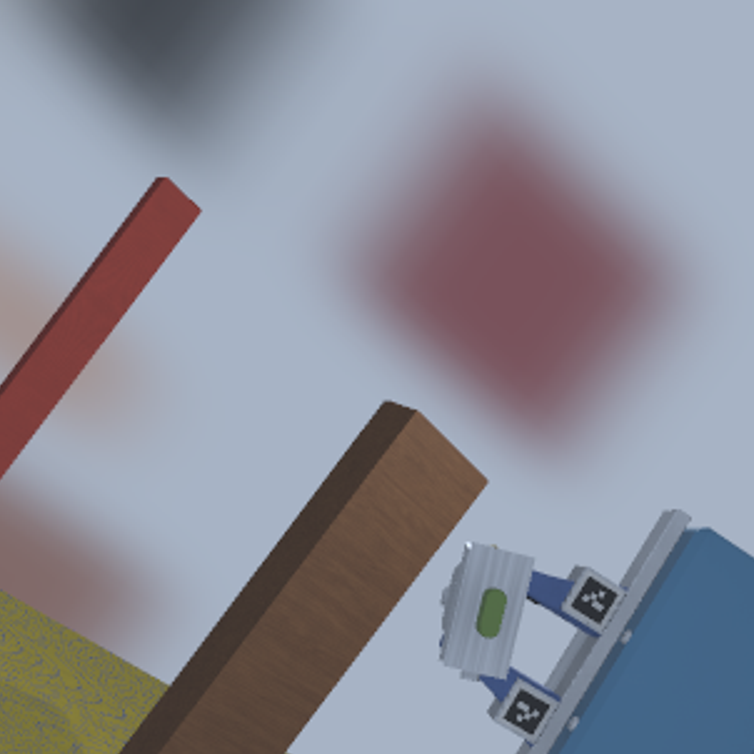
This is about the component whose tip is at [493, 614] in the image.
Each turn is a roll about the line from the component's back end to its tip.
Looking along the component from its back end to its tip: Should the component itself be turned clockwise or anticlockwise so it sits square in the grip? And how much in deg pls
18 degrees anticlockwise
